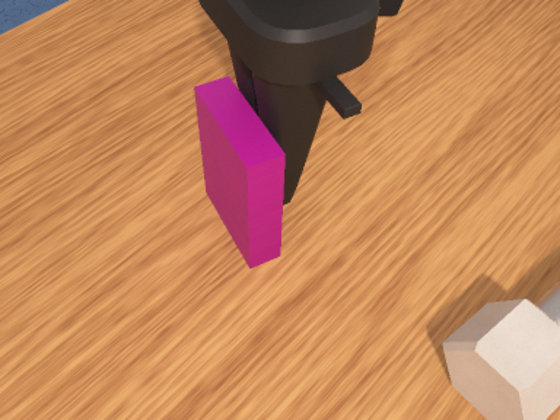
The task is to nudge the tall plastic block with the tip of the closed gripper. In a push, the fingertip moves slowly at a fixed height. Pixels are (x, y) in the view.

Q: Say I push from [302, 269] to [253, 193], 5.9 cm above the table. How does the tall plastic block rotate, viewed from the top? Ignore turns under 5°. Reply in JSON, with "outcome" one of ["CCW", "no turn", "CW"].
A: {"outcome": "no turn"}
